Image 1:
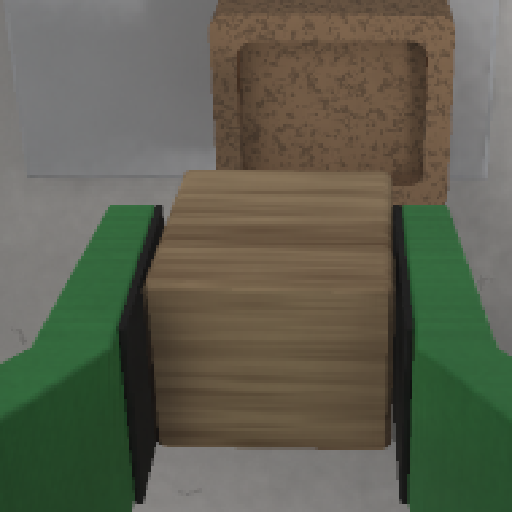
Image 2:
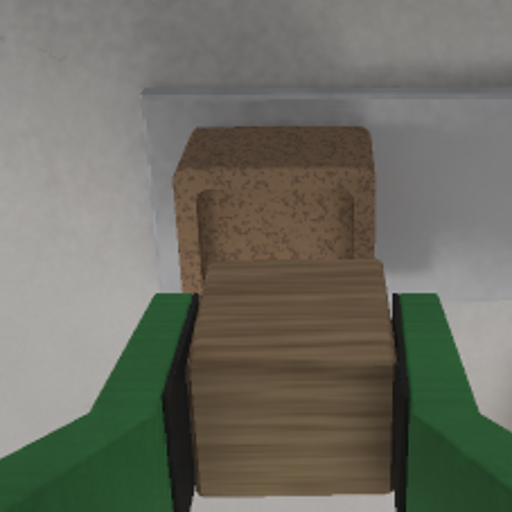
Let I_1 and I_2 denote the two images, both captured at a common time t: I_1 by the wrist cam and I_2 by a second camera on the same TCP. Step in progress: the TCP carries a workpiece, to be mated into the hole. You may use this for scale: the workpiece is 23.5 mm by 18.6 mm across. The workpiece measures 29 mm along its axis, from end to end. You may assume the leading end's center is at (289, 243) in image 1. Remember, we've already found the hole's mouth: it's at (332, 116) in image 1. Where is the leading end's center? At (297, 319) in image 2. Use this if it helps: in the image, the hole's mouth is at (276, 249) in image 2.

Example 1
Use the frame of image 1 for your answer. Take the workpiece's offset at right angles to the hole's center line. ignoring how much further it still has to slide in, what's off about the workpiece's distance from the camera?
it's too far
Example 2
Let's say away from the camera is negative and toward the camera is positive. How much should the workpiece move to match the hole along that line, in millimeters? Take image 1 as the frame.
+4 mm
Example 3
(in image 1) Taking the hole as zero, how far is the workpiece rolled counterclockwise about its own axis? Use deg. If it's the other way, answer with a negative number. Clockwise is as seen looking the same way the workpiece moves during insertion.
0
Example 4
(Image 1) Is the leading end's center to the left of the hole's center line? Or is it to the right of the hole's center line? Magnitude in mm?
4 mm left
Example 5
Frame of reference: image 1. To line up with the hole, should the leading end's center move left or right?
Right
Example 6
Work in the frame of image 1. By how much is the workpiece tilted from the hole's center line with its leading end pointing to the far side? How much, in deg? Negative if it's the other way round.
1
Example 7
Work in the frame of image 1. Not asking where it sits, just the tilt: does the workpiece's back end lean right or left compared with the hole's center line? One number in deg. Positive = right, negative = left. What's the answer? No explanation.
-1
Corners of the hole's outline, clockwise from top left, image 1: (235, 41), (428, 41), (423, 186), (241, 185)
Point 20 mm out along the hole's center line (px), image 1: (330, 171)
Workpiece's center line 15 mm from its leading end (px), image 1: (280, 303)
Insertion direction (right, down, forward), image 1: [0.01, -0.49, 0.87]
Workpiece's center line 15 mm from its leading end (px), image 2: (295, 373)
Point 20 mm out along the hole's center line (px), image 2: (270, 299)
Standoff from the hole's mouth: 34 mm
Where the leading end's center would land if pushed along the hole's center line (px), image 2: (303, 230)
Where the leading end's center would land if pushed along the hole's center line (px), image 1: (300, 138)
